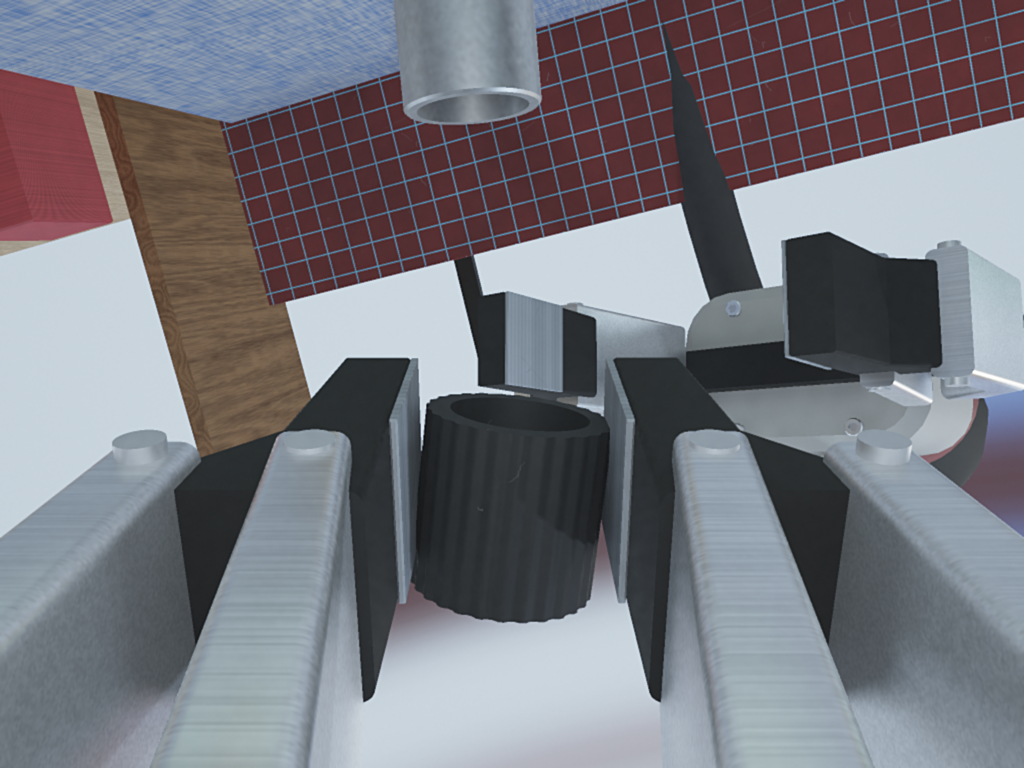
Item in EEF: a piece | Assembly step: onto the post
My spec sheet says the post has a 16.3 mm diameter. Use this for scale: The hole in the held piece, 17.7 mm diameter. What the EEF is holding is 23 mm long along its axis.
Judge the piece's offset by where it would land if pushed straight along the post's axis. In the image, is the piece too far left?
No
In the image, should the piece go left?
Yes
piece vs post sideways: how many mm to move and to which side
2.4 mm, left
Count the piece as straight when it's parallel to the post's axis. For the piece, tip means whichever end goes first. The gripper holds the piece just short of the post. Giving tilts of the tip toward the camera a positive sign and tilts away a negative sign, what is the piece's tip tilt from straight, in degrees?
+6.1°
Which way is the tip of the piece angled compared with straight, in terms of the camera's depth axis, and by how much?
Toward the camera, 6.1°
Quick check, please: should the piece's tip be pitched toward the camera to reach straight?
No
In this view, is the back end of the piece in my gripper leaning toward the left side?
Yes
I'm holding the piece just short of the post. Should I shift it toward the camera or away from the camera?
I should shift it toward the camera.
